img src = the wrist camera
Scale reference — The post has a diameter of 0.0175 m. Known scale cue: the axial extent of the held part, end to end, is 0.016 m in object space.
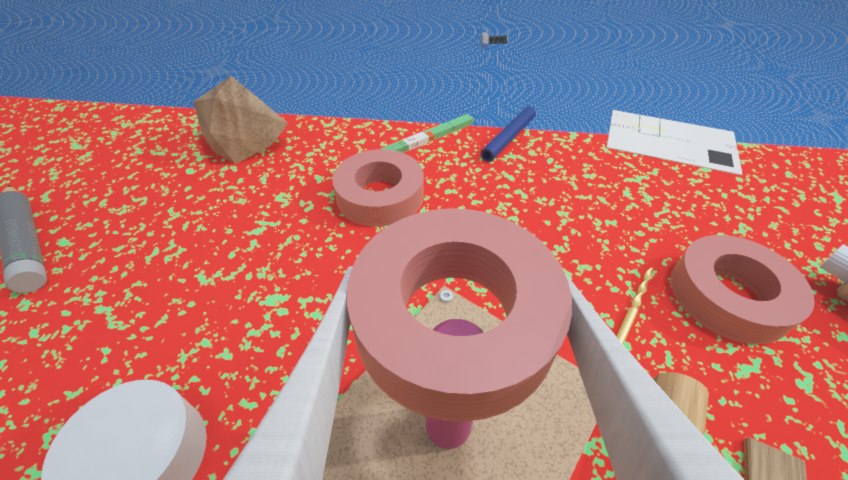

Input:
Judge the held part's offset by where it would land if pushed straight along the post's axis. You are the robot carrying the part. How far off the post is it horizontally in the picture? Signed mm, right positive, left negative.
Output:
-1.7 mm

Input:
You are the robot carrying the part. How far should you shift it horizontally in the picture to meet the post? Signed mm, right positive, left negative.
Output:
+1.7 mm

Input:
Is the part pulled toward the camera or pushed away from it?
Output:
pushed

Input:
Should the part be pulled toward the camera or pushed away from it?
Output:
pulled

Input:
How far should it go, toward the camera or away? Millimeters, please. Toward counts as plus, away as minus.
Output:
+3.9 mm
